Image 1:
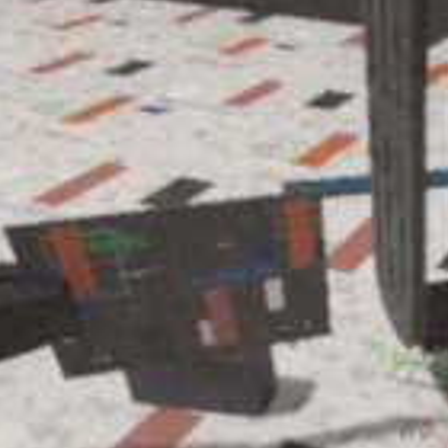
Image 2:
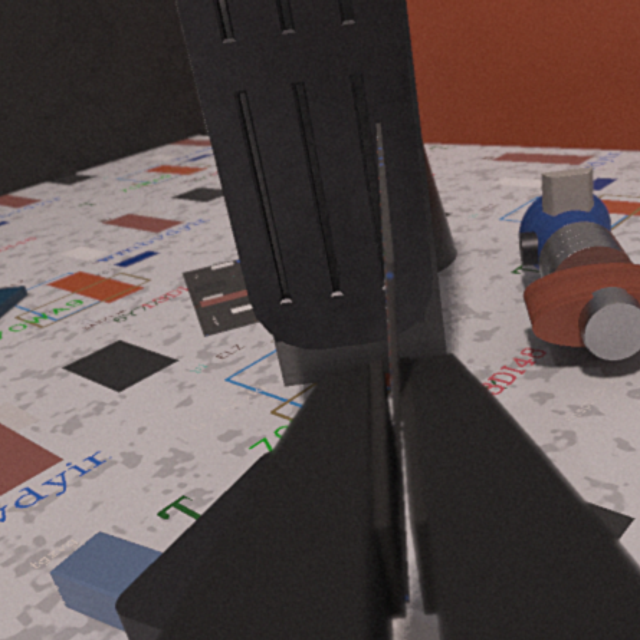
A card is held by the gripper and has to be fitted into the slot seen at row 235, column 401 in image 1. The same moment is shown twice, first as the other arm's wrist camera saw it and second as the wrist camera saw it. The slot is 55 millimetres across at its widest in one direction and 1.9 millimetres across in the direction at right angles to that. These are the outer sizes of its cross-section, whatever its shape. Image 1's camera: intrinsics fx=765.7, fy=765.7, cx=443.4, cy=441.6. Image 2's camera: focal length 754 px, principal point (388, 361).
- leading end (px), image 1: (327, 267)
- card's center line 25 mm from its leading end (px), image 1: (248, 278)
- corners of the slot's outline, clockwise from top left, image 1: (398, 151), (400, 153), (403, 309), (401, 306)
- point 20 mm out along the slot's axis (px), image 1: (340, 244)
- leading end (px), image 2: (384, 242)
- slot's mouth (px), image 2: (373, 188)
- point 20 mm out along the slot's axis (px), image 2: (373, 210)
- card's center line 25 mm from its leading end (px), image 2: (387, 282)
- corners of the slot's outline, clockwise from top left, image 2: (352, 78), (360, 77), (390, 284), (384, 285)
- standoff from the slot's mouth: 25.1 mm
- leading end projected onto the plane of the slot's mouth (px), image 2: (382, 211)
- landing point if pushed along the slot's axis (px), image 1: (402, 256)
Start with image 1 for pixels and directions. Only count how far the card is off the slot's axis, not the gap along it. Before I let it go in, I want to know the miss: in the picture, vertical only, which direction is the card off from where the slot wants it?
Down
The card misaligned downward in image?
Yes
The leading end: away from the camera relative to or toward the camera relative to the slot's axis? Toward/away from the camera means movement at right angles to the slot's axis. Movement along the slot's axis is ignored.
away
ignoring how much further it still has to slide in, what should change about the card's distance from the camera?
make it closer
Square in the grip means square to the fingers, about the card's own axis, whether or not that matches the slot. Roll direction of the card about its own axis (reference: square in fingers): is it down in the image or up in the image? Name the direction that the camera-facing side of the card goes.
down
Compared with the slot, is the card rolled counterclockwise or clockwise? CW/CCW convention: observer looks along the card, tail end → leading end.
clockwise
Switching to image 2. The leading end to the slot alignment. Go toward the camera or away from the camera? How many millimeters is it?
6.3 mm toward
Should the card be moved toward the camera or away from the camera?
toward the camera
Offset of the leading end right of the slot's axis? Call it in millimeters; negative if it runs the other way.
+2.1
